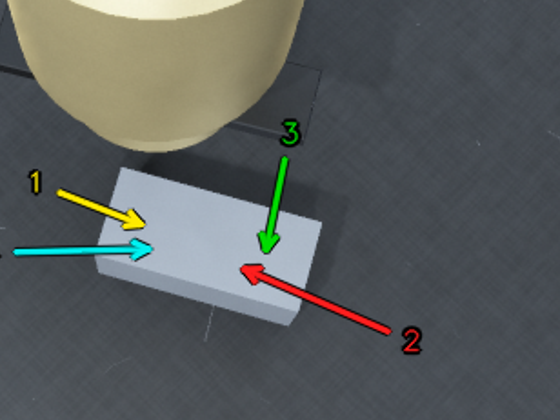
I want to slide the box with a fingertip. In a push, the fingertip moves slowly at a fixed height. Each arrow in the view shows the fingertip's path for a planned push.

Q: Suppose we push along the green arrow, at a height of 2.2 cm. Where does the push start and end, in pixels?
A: From [284, 159] to [266, 249]

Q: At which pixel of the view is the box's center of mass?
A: [206, 248]

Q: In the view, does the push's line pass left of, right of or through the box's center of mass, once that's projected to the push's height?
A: Right of it

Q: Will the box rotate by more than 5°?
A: Yes
